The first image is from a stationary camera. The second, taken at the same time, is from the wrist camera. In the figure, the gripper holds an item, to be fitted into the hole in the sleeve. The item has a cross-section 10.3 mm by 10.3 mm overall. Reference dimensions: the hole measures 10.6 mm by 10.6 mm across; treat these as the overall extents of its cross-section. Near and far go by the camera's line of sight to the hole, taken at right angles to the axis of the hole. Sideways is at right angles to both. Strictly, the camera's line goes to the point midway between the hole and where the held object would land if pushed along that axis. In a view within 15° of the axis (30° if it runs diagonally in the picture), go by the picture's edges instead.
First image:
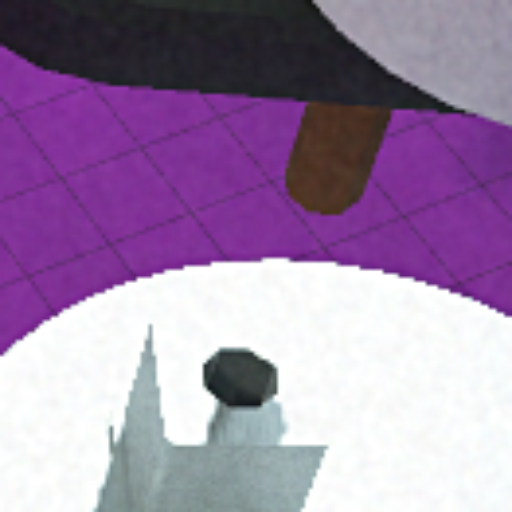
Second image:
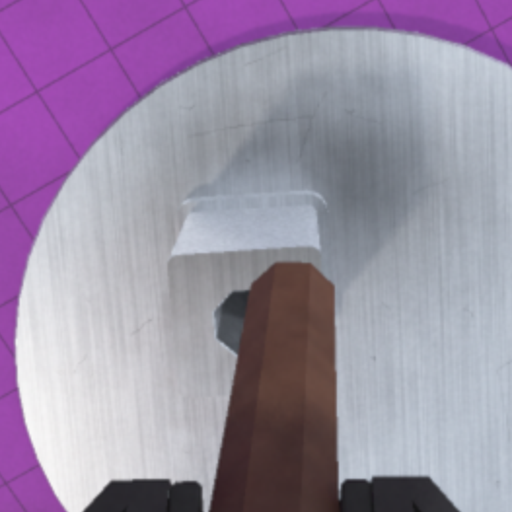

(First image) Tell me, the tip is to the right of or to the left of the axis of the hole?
right

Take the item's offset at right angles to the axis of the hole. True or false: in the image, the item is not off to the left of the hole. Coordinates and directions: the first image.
True

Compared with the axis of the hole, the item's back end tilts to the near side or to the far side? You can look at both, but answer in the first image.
near side

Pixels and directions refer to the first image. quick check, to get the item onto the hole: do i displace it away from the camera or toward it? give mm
toward the camera, 16 mm

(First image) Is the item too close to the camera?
No.
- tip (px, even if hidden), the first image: x=322, y=186
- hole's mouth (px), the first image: x=240, y=377
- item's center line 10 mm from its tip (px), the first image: x=337, y=143
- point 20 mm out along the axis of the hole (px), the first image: x=269, y=292
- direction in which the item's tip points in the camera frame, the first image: [0.04, 0.48, 0.88]
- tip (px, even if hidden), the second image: x=292, y=298
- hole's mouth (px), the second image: x=248, y=323
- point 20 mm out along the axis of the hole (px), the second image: x=241, y=382
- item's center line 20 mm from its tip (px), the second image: x=285, y=386
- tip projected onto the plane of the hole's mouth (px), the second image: x=292, y=234
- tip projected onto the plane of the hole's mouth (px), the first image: x=281, y=302
